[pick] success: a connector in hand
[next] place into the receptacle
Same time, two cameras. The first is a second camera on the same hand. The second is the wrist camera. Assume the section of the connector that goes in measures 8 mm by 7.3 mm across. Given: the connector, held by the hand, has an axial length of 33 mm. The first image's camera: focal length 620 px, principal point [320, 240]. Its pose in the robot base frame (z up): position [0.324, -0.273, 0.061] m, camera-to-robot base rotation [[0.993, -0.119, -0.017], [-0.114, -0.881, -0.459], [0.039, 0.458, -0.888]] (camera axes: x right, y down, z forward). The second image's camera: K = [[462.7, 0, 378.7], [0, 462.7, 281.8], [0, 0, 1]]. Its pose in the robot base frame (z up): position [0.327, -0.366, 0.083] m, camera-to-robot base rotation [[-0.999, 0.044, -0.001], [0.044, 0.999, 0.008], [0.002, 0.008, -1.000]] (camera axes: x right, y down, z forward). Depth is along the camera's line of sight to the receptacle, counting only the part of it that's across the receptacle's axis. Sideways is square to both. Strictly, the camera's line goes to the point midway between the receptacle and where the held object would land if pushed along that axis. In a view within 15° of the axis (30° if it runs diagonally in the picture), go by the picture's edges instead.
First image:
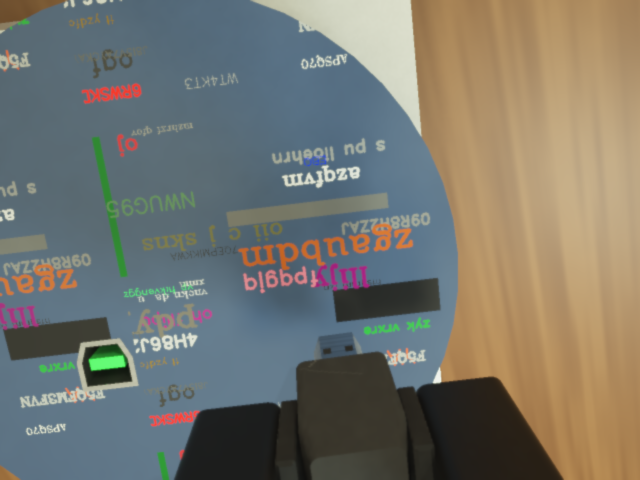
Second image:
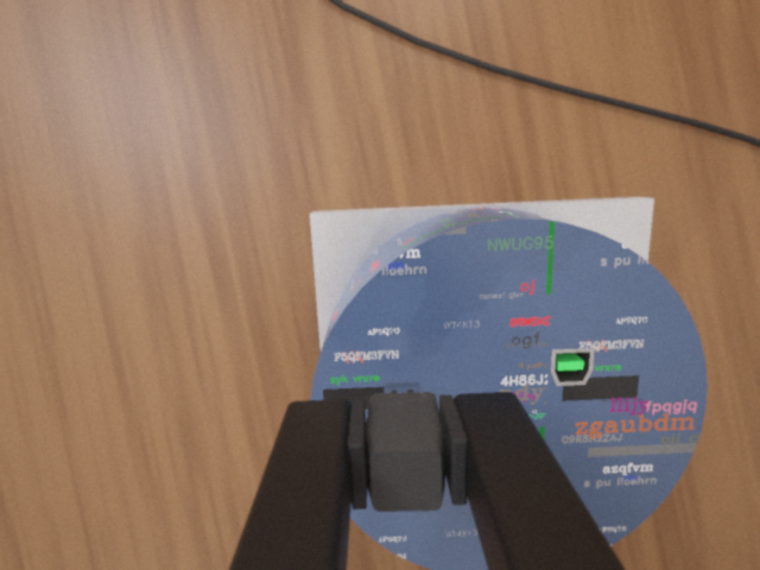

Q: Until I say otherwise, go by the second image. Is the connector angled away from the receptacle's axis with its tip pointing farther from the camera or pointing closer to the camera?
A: farther
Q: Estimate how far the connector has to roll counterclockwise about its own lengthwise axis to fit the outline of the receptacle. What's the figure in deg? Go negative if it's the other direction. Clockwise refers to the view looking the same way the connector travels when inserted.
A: 0
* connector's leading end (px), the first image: [337, 352]
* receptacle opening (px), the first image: [105, 364]
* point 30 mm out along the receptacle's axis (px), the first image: [36, 458]
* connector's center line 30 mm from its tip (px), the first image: [358, 469]
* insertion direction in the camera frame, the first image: [-0.01, -0.24, 0.97]
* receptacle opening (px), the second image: [572, 367]
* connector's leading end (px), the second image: [402, 396]
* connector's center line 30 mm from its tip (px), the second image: [405, 469]
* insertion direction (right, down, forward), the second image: [-0.01, -0.24, 0.97]
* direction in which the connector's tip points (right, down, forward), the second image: [0.03, -0.16, 0.99]
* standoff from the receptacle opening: 9 mm
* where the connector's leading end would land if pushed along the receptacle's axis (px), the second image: [400, 379]
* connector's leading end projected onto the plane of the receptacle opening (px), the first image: [335, 332]
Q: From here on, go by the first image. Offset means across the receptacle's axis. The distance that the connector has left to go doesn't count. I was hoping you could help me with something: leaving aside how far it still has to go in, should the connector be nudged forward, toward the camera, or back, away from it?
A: back
